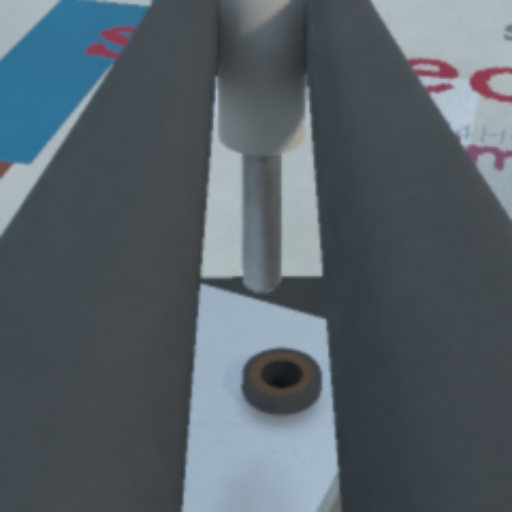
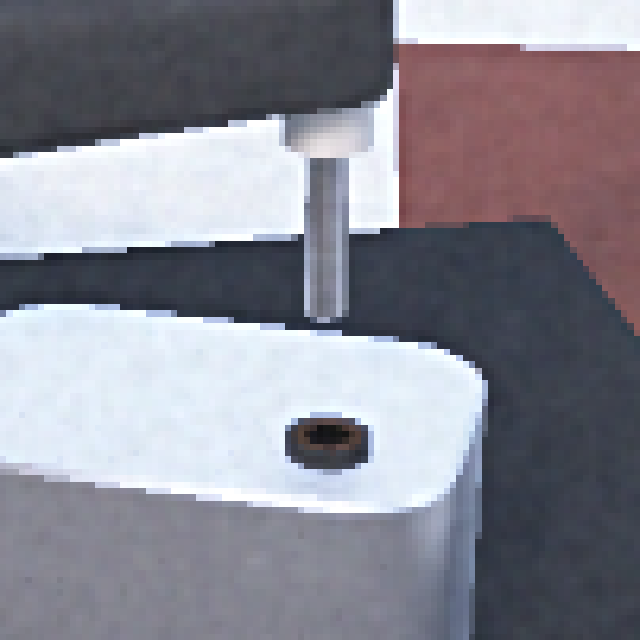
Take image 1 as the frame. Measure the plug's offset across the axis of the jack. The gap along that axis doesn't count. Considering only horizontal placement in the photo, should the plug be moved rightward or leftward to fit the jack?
It should be moved rightward.

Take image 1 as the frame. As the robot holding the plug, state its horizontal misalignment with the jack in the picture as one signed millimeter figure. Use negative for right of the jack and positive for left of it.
+2.1 mm
